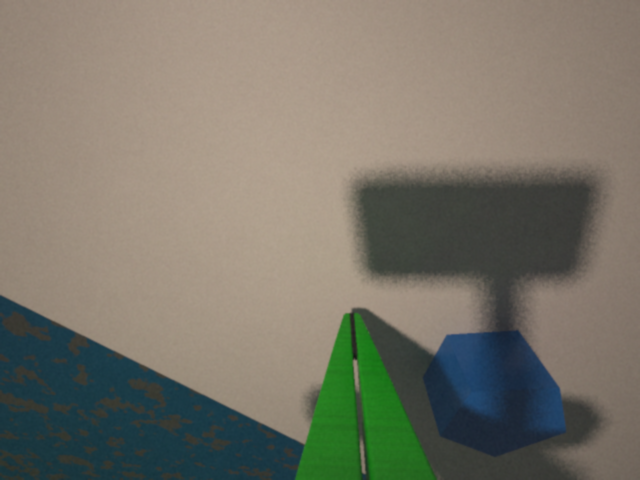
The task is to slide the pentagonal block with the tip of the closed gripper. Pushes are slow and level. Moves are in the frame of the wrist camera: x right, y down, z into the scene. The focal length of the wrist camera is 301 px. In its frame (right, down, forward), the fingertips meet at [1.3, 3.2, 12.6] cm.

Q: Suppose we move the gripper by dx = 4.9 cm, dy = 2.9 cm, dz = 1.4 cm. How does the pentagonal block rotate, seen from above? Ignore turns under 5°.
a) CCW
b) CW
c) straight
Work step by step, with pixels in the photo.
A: The push goes from [351, 316] to [453, 369].
In the photo, it goes mostly right.
The center of mass is at [489, 390]. Projected to the push's height, it's at [484, 380].
The push's line passes through the center of mass.
Pushing right, through the center of mass, slides it with almost no turn.
Answer: c
